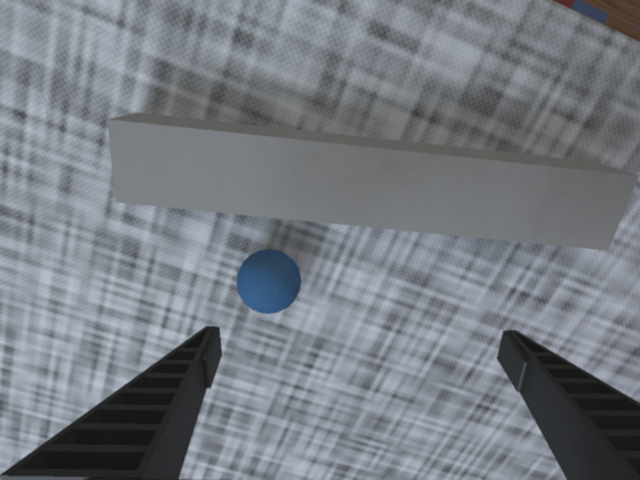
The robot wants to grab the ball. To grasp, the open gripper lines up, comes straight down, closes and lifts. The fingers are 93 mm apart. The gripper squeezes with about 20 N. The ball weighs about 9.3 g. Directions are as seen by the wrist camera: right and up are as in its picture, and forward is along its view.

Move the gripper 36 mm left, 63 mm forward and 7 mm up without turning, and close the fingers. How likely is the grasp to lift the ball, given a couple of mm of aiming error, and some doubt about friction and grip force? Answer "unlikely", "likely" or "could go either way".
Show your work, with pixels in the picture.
Open fingertips: [178, 295] and [369, 297]
Their height above the table: 17 mm
Way in: clear.
The fingers overlap it by 14 mm from their tips.
Width at the pads: 29 mm
Once gripped, the pads press on it about 15° from head-on.
Weight: about 9.3 g
Center of mass: [269, 281], 8 mm horizontally from the middle of where it's gripped
The pads can hold that.
Answer: likely

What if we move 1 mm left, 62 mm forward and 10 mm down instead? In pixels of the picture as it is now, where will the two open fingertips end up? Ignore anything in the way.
[249, 329] and [440, 332]
